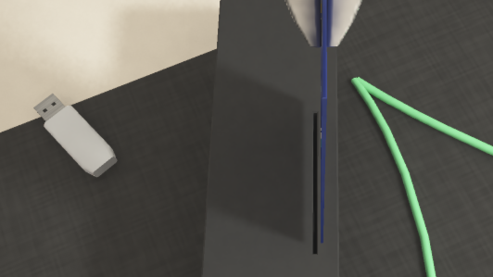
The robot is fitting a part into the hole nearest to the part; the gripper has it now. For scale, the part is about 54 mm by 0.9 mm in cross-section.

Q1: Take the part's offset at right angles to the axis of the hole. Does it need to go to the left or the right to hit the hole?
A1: left

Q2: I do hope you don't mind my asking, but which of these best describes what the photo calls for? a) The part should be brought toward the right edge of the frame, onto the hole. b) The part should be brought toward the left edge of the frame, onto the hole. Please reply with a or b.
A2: b

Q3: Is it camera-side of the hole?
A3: No.

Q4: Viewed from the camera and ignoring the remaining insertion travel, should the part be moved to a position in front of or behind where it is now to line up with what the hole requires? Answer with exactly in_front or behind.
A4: in_front
